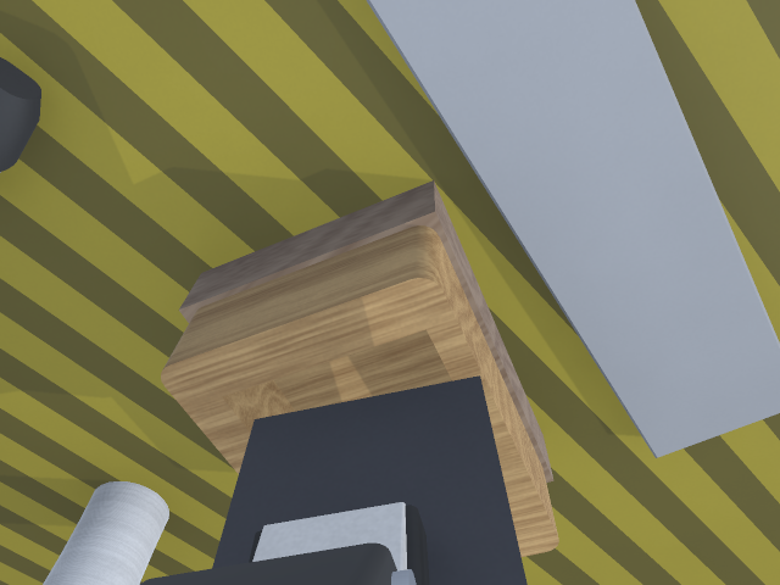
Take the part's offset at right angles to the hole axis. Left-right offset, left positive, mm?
-6 mm

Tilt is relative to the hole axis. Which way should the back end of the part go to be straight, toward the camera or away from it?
Away from the camera, by 3°.

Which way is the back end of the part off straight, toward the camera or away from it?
Toward the camera, by 3°.

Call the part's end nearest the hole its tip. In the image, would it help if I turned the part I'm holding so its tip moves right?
Yes

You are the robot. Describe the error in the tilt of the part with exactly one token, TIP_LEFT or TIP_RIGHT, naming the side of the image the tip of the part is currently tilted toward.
TIP_LEFT

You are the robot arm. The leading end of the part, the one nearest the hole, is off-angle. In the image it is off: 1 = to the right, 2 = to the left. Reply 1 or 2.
2

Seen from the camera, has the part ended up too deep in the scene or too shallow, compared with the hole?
Too deep

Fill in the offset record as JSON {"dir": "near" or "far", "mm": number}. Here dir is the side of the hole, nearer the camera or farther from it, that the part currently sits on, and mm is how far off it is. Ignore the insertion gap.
{"dir": "far", "mm": 3}

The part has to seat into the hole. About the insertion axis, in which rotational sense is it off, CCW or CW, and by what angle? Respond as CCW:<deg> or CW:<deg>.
CW:10

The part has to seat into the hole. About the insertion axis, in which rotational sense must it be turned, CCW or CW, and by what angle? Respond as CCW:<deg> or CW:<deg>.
CCW:10
